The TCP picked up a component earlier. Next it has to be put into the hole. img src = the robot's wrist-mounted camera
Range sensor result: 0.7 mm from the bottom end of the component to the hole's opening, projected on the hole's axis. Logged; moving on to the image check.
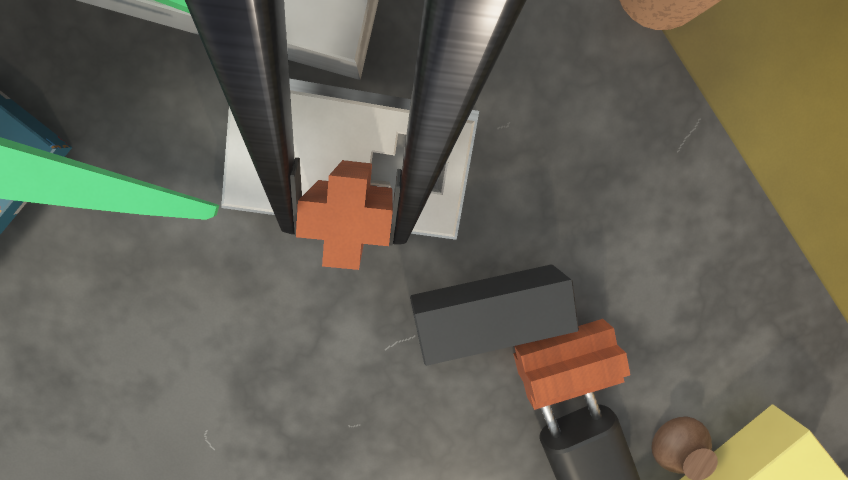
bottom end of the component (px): [354, 198]
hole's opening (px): [407, 173]
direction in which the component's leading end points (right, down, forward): [-0.06, -0.25, 0.97]
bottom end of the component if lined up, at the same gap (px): [407, 173]
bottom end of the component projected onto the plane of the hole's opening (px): [354, 198]
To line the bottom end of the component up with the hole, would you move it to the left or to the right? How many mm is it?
18.4 mm right
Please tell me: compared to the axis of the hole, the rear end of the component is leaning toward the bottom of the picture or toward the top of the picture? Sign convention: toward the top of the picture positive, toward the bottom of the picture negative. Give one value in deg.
-2
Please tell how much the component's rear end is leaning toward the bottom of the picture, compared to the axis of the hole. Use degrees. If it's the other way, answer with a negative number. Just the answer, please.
2
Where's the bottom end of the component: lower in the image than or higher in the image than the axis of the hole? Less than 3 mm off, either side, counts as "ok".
lower
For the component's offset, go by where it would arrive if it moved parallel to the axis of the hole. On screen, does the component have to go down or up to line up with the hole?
Up
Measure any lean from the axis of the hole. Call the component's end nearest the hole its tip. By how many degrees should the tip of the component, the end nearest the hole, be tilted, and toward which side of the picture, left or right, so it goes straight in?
2° to the left
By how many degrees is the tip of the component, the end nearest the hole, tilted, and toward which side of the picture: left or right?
2° to the right
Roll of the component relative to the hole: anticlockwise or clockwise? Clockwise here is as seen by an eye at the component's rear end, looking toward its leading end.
anticlockwise
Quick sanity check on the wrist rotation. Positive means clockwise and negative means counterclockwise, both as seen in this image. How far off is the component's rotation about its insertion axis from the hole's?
-2°
